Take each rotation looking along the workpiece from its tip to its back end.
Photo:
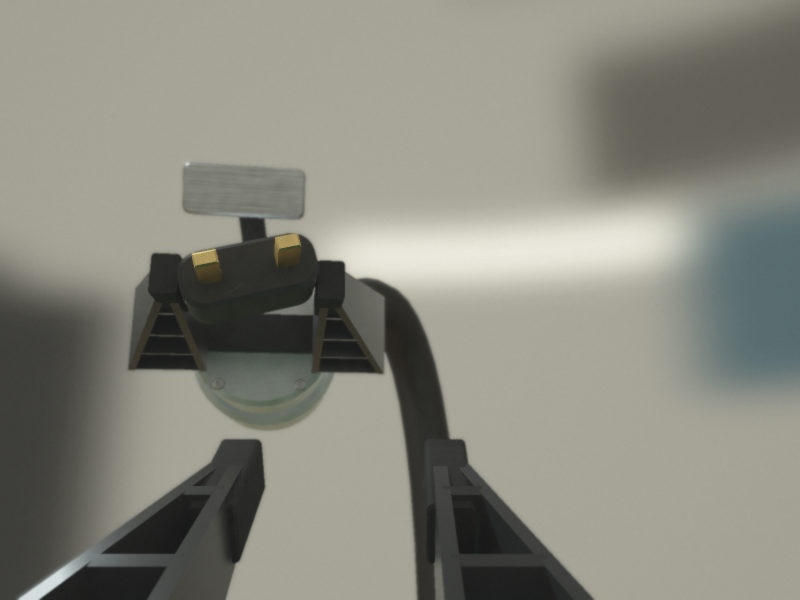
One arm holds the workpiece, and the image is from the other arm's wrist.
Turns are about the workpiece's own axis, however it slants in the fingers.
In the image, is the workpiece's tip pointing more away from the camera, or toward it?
Toward
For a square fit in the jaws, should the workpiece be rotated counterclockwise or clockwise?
Clockwise
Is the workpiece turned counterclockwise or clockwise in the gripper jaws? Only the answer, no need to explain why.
Counterclockwise
